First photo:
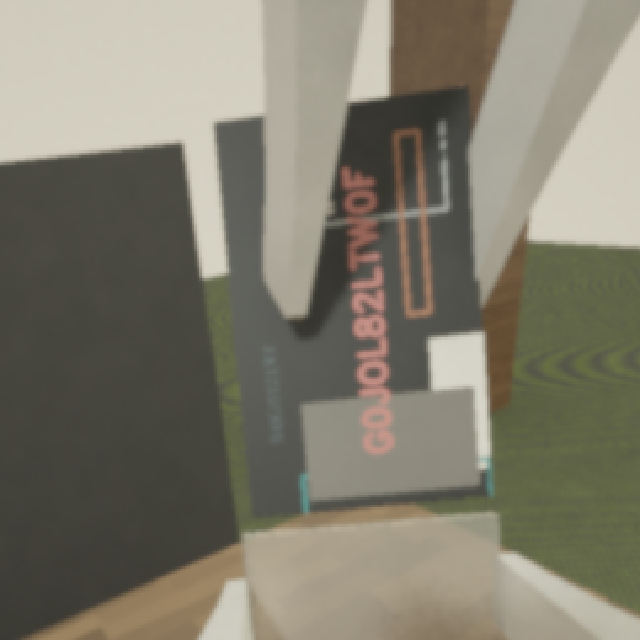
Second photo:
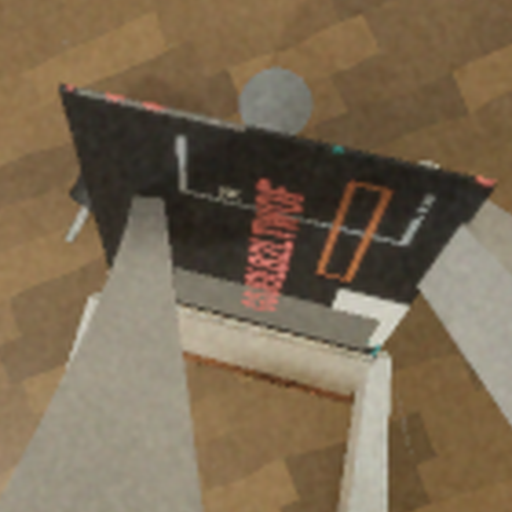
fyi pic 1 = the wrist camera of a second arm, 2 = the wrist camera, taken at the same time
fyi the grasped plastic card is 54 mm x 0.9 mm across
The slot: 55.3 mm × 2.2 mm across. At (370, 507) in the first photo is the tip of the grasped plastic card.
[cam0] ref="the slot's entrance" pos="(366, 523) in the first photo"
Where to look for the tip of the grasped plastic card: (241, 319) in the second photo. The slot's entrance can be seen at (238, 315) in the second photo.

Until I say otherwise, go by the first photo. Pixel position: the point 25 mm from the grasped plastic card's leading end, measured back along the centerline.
(361, 395)
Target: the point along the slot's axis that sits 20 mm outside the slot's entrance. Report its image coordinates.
(360, 436)
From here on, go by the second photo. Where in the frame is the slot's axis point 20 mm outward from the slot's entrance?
(242, 287)
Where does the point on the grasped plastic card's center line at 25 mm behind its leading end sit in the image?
(246, 282)
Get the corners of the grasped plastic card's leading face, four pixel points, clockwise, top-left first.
(121, 285), (367, 350), (366, 354), (120, 289)
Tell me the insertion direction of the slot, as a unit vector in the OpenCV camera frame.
[0.06, 0.43, 0.90]
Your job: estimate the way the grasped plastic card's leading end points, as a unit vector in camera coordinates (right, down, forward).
[0.06, 0.43, 0.90]
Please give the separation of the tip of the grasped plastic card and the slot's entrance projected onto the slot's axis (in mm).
3.7
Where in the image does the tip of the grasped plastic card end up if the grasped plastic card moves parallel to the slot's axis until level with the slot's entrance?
(240, 324)
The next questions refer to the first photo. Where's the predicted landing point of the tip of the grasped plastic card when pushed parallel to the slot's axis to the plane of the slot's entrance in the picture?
(371, 523)
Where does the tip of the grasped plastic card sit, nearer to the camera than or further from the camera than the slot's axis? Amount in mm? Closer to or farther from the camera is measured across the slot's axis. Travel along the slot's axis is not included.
1.6 mm nearer
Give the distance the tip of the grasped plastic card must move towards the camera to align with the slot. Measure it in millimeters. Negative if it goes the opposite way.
-1.6
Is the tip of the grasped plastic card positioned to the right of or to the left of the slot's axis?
Right
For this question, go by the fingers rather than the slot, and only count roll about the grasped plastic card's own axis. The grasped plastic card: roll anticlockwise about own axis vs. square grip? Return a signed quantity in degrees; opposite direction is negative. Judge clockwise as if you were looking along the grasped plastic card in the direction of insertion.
-21
